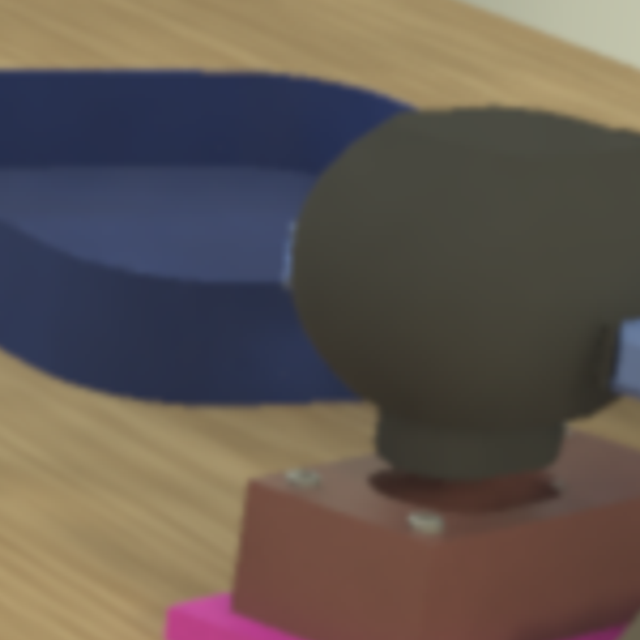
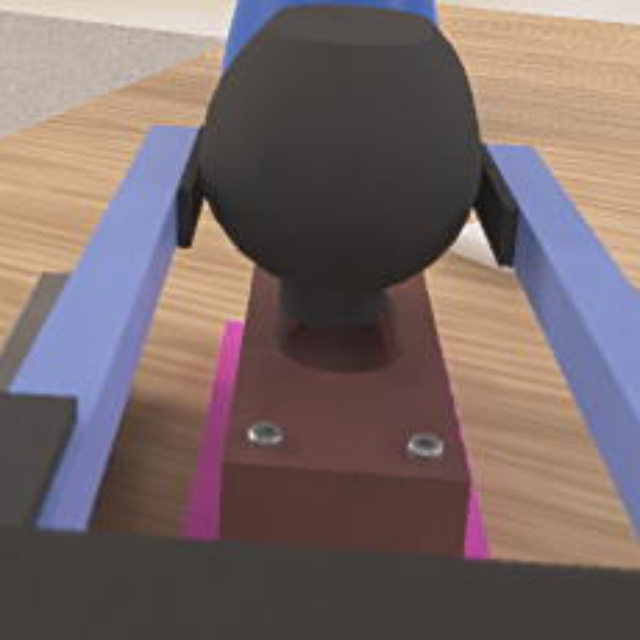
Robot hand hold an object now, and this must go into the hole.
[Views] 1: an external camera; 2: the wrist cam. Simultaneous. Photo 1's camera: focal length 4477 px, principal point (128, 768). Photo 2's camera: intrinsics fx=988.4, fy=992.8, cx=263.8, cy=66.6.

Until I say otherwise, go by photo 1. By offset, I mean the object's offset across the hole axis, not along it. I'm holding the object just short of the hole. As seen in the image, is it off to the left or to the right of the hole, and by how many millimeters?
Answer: To the left, 1 mm
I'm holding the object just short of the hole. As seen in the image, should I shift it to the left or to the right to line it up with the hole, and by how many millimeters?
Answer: To the right, 1 mm
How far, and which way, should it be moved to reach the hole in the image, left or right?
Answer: 1 mm right
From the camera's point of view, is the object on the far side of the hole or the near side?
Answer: The near side
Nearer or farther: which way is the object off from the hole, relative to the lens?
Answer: Nearer
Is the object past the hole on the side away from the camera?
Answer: No
